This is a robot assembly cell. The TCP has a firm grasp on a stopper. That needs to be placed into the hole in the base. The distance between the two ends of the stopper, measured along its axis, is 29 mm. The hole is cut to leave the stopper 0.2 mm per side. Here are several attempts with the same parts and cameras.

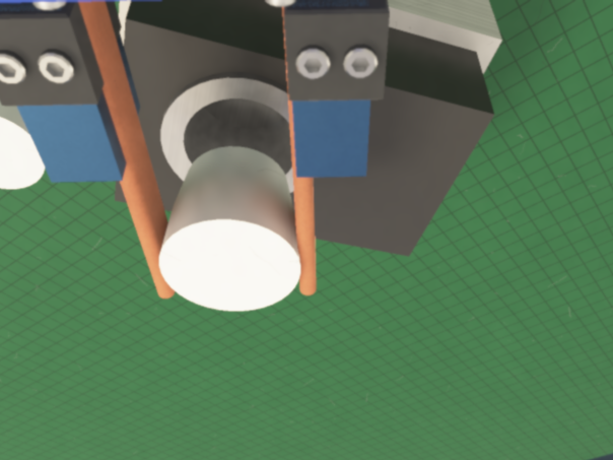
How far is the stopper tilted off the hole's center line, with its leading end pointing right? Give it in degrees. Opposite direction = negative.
0.0

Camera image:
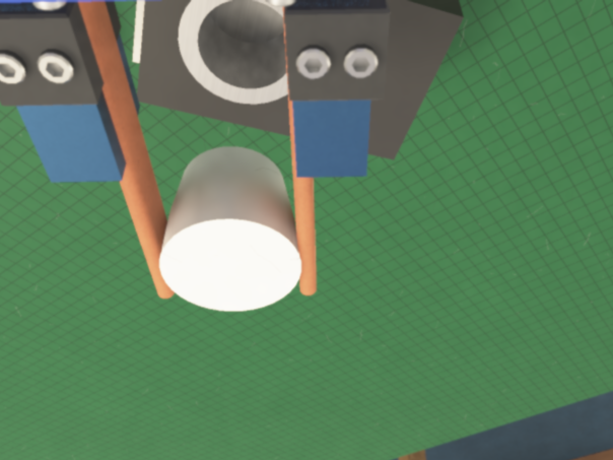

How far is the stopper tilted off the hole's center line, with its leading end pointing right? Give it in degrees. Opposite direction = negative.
-2.5

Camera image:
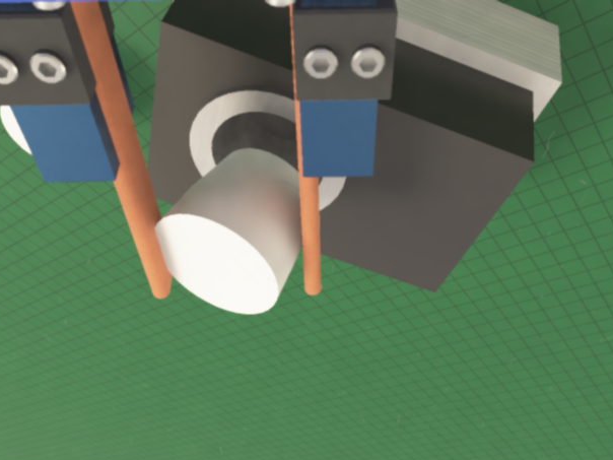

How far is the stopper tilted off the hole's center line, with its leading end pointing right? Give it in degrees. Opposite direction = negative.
11.9

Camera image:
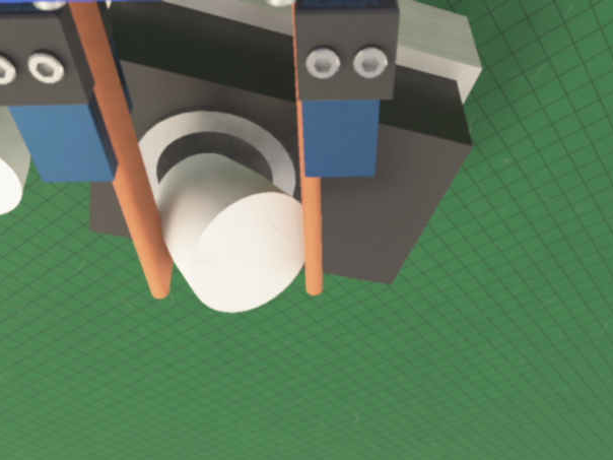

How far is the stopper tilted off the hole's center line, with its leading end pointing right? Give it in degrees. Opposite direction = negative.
-29.9
